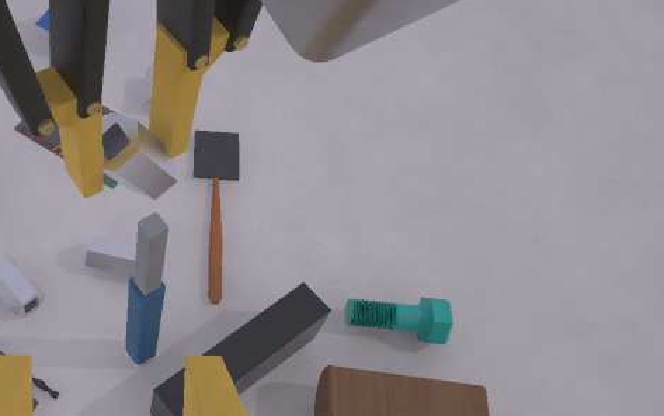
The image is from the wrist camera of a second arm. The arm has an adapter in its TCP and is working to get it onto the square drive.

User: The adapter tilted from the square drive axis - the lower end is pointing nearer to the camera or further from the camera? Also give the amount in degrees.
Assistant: Further, 20 degrees
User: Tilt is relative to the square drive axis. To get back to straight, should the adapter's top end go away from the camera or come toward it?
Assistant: Away
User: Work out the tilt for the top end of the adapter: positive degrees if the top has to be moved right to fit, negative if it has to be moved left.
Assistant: +25°
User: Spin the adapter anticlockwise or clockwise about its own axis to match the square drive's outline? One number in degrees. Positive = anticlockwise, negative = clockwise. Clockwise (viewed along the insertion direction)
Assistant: 4
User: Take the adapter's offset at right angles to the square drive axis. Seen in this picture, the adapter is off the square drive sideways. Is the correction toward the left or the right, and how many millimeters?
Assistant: Toward the right, 1.8 mm
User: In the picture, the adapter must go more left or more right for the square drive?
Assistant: More right
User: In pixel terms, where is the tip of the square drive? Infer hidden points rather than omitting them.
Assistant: [153, 224]
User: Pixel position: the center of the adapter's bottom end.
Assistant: [153, 172]
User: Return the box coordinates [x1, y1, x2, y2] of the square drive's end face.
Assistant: [139, 212, 167, 236]
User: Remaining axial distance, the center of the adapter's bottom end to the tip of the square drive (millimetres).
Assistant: 31.4 mm
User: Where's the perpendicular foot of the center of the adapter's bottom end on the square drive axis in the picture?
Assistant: [158, 178]
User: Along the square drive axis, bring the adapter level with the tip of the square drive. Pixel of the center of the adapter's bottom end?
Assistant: [149, 219]
